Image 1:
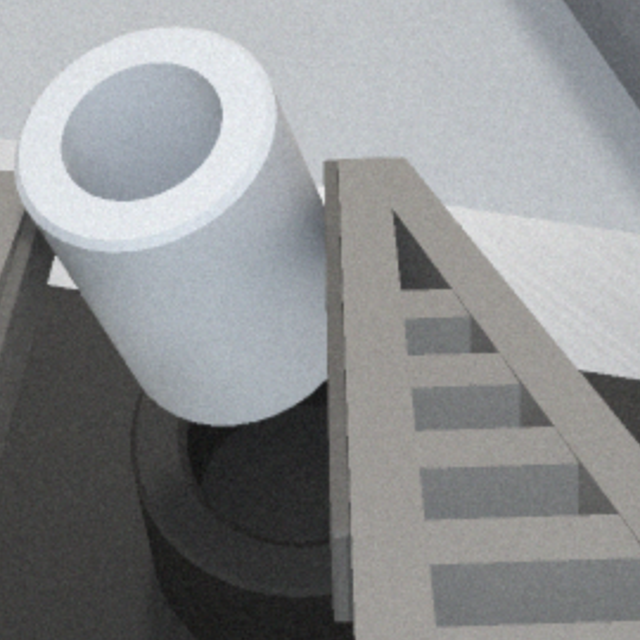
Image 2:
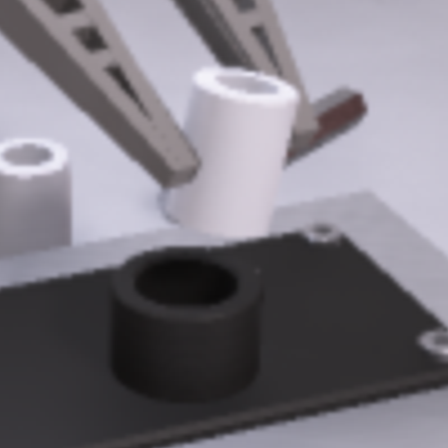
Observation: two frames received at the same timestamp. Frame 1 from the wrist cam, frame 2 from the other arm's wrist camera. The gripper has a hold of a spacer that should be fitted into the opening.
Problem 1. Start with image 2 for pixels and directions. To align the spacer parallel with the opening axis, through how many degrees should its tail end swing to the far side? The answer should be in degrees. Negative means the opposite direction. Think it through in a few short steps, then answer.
If it were straight, the spacer would be seen about 63° from end-on
It's seen about 71° from end-on
Its tail end leans 71 - 63 = 8° to the far side, so its bottom points to the near side
So: -8
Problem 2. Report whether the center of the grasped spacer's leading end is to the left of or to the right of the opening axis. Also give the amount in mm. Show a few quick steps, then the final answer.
Bottom at [217, 217], opening at [186, 280]
Gap along the axis ≈ 10.3 mm
Pushed straight in, it lands at [215, 280]
Its miss has a component of 28.6 px right
Scale that way ≈ 6.94 px/mm
Offset = 28.6 / 6.94 = 4.1 mm
So: Right, 4.1 mm
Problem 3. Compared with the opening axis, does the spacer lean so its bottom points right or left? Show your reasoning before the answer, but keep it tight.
Bottom at [217, 217]
10 mm back along its center line: [232, 151]
If it were straight, that would be at [219, 153]
The difference has a component of 12.4 px right
At about 7.25 px/mm, that's 12.4 / 7.25 = 1.7 mm
Its tail end leans asin(1.7 / 10) = 10° that way, so its bottom points left
So: Left
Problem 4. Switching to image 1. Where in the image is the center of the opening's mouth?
[301, 429]
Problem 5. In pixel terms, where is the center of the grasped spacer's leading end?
[241, 316]
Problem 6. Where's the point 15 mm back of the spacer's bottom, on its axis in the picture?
[167, 179]
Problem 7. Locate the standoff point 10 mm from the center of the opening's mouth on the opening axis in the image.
[296, 351]
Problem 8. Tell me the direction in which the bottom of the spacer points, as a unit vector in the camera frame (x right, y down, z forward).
[0.24, 0.61, 0.76]
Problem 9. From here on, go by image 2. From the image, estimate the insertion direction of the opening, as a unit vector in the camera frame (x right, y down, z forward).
[0.04, 0.85, 0.52]
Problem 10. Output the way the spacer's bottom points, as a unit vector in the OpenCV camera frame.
[-0.14, 0.89, 0.42]
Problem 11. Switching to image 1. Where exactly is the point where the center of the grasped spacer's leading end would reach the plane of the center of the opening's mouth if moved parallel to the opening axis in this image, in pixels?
[250, 397]
